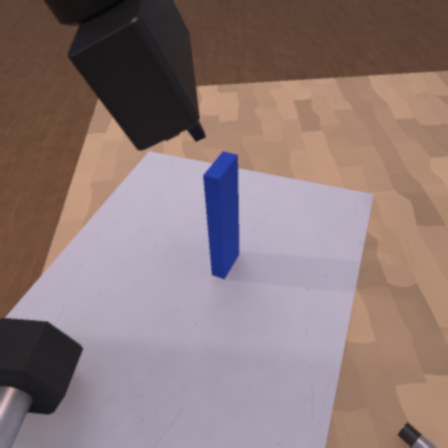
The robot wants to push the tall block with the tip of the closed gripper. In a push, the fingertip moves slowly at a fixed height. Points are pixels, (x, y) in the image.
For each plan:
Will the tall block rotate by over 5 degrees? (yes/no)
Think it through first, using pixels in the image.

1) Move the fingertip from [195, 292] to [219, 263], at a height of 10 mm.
Center of mass: [223, 219]
The line of the push goes through the center of mass.
That leaves almost no lever to turn it.
Answer: no
